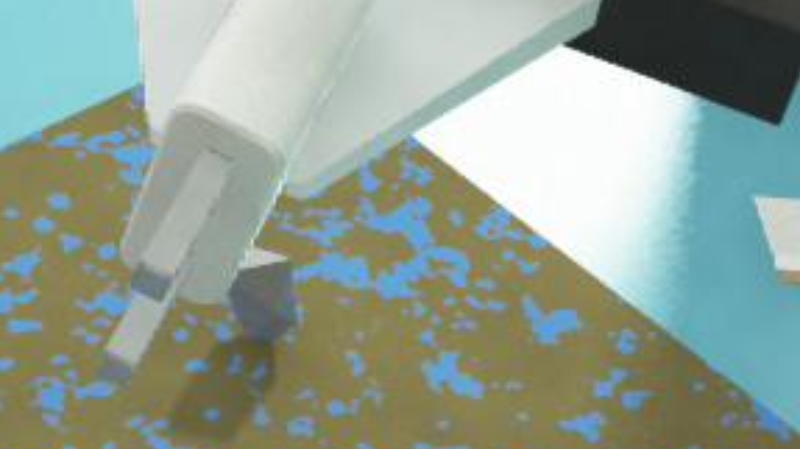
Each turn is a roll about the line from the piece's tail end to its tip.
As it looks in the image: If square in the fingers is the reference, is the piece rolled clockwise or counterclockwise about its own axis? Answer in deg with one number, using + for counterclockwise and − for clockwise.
-11.8
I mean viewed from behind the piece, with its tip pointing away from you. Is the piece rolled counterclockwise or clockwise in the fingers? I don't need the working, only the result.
Counterclockwise
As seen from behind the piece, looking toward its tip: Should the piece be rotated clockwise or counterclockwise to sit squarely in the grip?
Clockwise
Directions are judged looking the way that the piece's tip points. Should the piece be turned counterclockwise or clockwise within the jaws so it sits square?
Clockwise
